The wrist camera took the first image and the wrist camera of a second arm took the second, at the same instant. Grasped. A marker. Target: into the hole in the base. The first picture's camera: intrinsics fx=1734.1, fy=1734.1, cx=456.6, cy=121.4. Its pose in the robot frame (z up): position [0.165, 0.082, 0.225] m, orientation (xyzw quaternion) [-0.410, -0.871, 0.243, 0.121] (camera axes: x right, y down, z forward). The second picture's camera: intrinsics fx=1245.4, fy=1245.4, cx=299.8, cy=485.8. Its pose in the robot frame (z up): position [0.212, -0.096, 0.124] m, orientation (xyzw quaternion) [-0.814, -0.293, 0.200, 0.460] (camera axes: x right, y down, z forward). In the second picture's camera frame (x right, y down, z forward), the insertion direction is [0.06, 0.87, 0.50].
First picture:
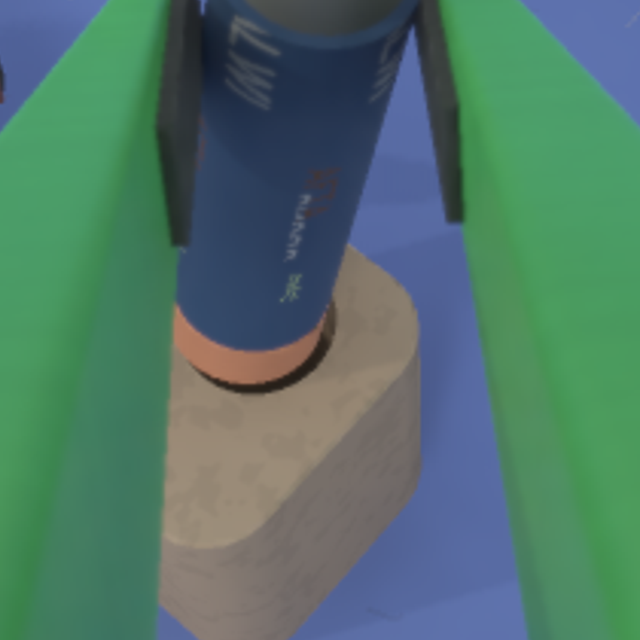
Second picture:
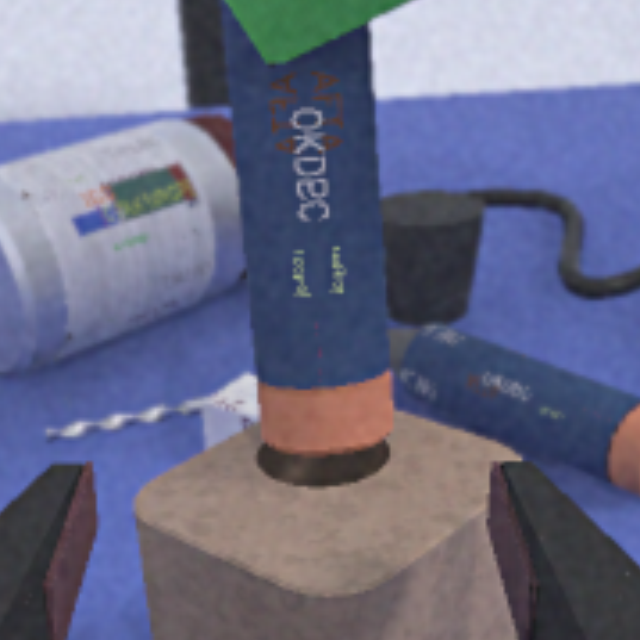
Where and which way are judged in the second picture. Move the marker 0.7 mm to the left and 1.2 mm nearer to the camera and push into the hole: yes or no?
No. That move goes the wrong way. Swing the marker's upper end 11° nearer to the camera, pivoting on its bottom. Move the marker 0.7 mm to the left and 1.2 mm further from the camera. Then slide it straight in.
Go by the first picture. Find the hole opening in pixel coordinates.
(257, 320)
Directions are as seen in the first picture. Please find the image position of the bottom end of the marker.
(244, 315)
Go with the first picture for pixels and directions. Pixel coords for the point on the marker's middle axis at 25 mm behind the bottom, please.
(268, 203)
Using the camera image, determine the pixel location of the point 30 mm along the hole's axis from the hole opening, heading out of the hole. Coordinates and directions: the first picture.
(231, 192)
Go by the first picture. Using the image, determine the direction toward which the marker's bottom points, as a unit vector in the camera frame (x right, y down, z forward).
[-0.19, 0.54, 0.82]
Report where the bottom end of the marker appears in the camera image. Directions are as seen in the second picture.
(327, 436)
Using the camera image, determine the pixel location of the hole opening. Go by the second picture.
(323, 453)
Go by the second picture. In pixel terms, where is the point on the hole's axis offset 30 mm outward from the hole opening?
(311, 237)
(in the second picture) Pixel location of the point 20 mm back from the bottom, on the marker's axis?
(316, 285)
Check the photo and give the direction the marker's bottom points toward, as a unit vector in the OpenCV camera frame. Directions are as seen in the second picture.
[0.08, 0.94, 0.33]
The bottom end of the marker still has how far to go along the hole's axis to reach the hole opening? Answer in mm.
3.1 mm
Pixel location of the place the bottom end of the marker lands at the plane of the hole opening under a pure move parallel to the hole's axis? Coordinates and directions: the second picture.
(328, 457)
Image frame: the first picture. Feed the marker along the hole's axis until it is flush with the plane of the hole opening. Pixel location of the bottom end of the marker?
(247, 327)
